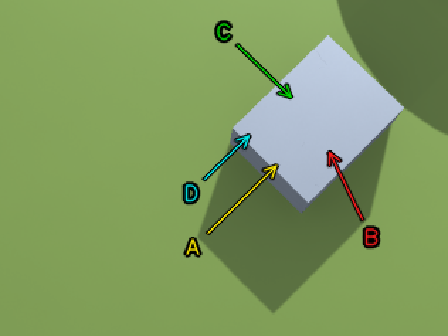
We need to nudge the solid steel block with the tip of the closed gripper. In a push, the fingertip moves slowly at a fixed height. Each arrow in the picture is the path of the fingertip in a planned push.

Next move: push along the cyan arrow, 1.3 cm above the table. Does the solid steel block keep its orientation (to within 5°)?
No.
